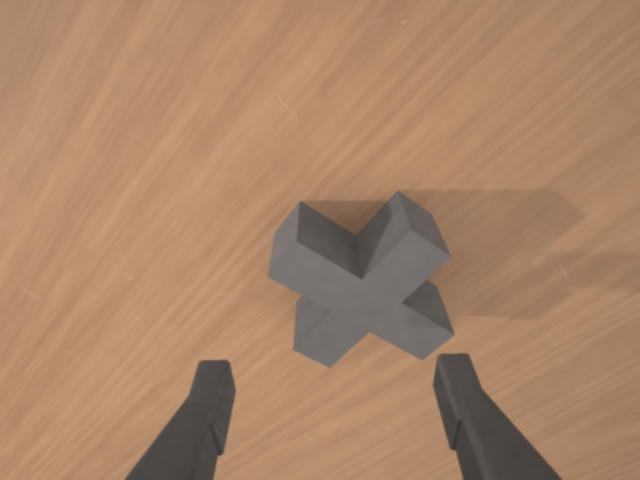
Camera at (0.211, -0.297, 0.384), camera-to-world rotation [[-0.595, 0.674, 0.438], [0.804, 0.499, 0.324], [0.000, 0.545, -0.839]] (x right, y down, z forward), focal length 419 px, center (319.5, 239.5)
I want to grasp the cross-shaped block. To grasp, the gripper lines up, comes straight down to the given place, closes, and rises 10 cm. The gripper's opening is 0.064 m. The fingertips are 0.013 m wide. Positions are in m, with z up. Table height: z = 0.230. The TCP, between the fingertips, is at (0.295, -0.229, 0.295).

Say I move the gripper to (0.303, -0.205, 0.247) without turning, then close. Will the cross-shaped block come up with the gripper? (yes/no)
no

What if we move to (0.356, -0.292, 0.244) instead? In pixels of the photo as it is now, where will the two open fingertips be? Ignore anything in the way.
(58, 298) and (203, 293)
